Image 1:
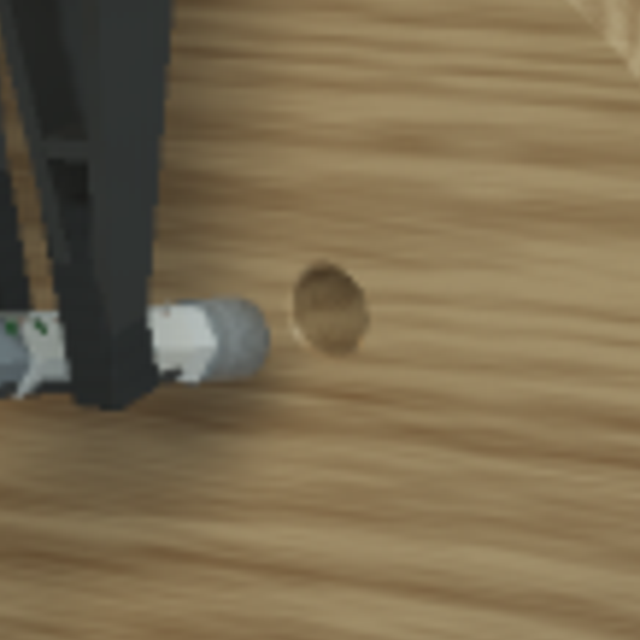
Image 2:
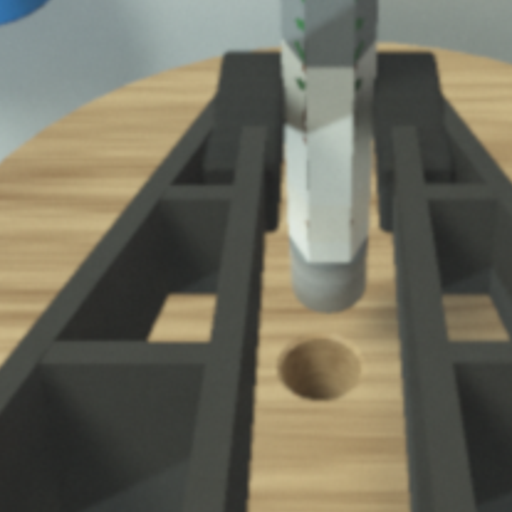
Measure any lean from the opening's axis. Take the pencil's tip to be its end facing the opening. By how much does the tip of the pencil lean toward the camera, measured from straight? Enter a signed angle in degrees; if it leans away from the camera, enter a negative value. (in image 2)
-9°
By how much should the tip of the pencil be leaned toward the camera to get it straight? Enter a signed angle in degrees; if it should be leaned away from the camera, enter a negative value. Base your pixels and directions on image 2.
9°
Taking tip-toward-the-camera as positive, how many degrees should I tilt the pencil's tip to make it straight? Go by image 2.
9 degrees
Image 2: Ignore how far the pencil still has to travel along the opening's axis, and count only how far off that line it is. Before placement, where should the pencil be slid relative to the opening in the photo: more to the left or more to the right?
It should be slid more to the left.
